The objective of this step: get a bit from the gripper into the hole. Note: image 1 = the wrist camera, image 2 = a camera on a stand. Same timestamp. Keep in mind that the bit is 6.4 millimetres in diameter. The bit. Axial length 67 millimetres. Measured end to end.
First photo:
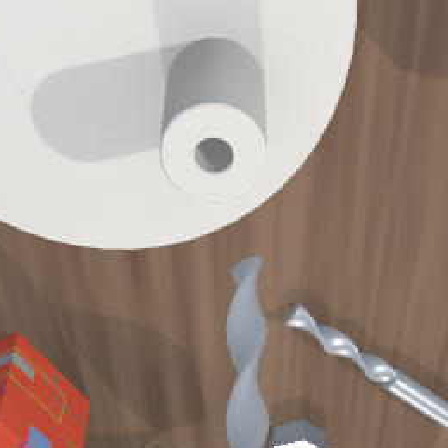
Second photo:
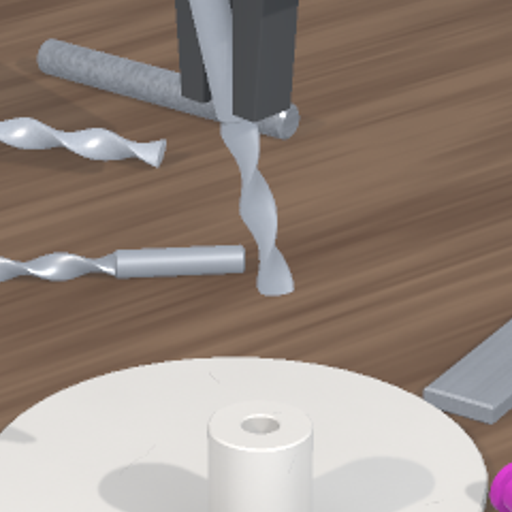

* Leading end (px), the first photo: [246, 265]
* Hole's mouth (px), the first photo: [213, 156]
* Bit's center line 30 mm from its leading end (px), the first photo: [248, 432]
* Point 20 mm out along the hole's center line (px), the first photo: [210, 222]
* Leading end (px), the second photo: [276, 290]
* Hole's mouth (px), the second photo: [260, 424]
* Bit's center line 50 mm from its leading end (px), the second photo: [220, 47]
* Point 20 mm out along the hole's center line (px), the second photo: [260, 327]
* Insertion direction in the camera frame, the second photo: [0.00, 0.85, 0.53]
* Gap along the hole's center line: 30 mm
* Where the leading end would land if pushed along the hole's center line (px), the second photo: [275, 438]
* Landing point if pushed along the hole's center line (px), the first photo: [246, 161]
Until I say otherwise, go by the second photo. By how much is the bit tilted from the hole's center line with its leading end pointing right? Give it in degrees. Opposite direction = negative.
11
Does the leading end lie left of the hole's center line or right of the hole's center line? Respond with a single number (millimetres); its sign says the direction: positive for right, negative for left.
3
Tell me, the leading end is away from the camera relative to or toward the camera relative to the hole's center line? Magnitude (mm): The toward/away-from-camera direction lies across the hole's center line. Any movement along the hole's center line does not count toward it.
Toward, 5 mm
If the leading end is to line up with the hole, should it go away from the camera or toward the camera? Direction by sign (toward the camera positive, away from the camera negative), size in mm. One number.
-5
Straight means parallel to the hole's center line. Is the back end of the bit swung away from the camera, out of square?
No
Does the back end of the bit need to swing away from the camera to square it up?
Yes
